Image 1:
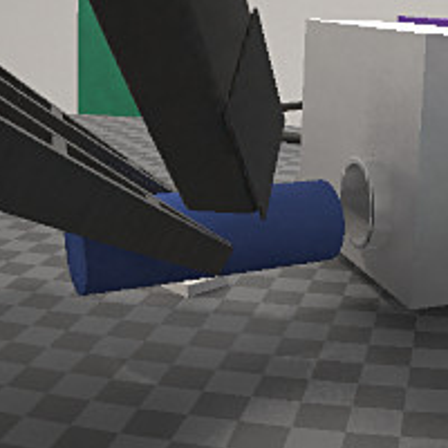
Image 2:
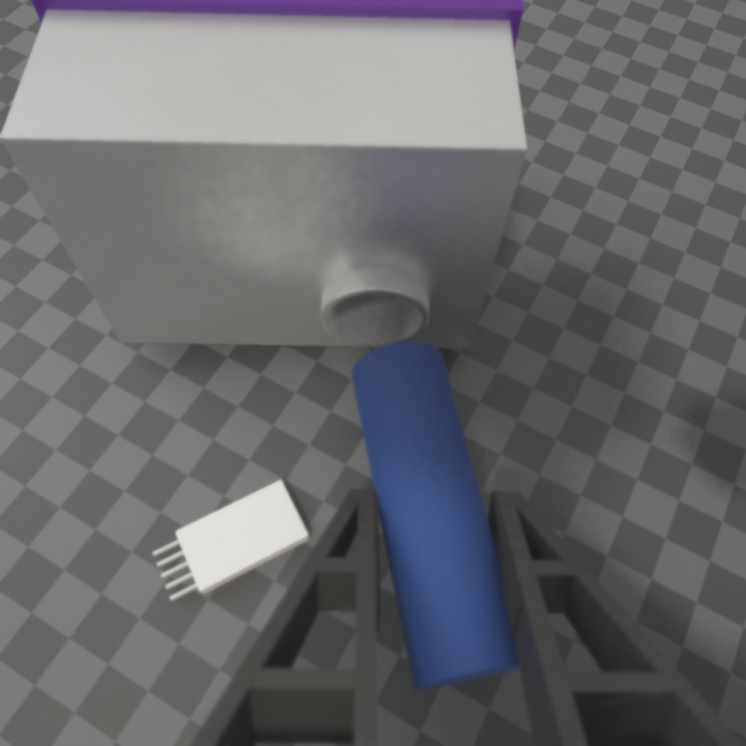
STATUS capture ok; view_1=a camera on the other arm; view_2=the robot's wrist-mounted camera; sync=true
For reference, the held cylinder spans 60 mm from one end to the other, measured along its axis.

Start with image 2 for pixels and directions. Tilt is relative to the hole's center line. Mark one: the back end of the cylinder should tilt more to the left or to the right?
left
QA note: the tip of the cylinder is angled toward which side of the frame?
Left
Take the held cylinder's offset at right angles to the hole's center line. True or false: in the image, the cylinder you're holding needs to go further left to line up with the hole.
True
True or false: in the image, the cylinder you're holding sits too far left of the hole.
False
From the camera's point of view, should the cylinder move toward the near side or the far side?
Toward the near side.
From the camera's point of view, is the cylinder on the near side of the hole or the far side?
The far side.
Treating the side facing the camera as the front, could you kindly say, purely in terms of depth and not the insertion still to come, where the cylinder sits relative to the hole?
Behind it
